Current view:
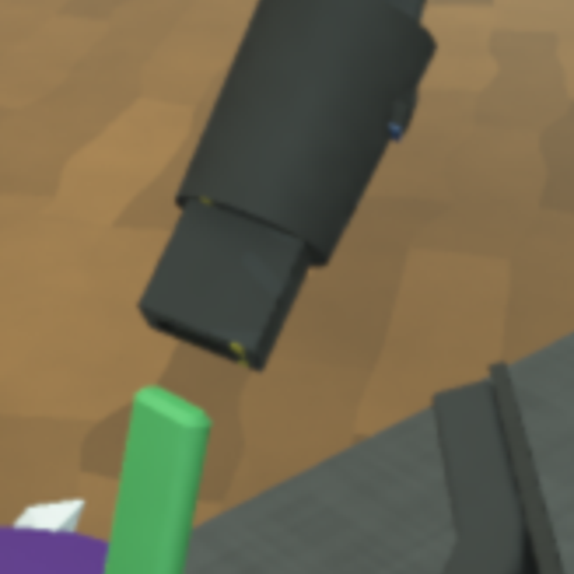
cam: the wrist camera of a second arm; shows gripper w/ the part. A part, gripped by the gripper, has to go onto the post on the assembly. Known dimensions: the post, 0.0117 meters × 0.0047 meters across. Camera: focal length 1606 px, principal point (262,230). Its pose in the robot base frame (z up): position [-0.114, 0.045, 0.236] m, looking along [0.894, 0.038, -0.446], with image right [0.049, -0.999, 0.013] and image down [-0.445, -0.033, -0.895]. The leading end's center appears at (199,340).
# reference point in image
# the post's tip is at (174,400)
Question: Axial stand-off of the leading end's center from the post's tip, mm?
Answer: 5.2 mm
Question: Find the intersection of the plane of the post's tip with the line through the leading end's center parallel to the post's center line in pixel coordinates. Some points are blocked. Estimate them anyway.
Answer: (193,378)
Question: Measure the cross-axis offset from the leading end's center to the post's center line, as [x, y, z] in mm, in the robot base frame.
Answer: [-8.4, 1.6, 1.9]
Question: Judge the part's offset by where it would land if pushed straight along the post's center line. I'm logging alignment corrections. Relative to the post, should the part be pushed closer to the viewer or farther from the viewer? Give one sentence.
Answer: It should be pushed closer to the viewer.
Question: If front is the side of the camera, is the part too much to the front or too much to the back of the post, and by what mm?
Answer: Too much to the back, 8.6 mm.
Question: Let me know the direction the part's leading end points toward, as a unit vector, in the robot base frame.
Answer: [-0.66, 0.36, -0.66]
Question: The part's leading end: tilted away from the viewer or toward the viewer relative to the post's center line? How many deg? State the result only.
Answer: toward, 32°
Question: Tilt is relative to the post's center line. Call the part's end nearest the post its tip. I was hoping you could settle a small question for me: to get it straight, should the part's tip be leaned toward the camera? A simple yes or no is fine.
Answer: No
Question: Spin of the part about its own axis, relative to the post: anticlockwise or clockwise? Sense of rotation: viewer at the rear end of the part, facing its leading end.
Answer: anticlockwise
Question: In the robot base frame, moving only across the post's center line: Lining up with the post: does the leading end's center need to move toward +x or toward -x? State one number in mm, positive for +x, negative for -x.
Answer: -8.4
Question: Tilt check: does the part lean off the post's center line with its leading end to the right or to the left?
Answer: left
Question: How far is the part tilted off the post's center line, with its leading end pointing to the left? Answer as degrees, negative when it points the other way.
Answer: 15
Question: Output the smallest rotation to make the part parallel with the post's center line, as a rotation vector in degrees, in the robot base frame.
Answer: [-15, -31, -2]
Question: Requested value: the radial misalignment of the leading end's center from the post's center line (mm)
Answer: 8.8 mm
